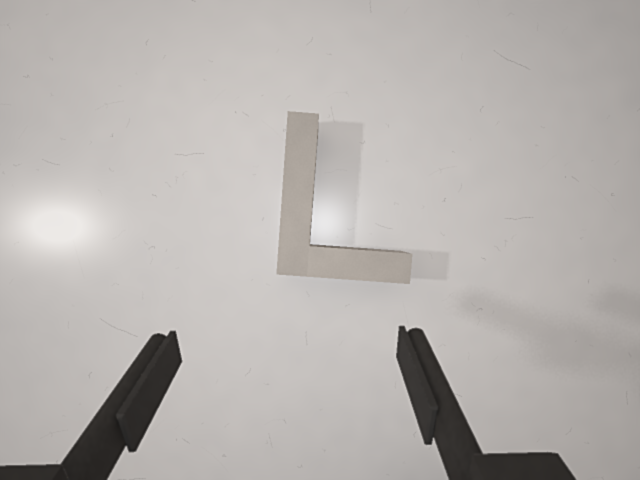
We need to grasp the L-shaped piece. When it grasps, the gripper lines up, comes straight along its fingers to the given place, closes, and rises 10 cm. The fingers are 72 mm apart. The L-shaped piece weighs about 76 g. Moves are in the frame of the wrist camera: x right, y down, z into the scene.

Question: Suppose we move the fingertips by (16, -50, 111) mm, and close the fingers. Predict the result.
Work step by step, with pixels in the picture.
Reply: Open fingertips: (274, 217) and (381, 215)
Their height above the table: 9 mm
Way in: clear.
The fingers overlap it by 23 mm from their tips.
Width at the pads: 18 mm
Once gripped, the pads press on it head-on.
Weight: about 76 g
Center of mass: (321, 222)
The pads can hold that.
Answer: It's held firmly, and lifts cleanly.
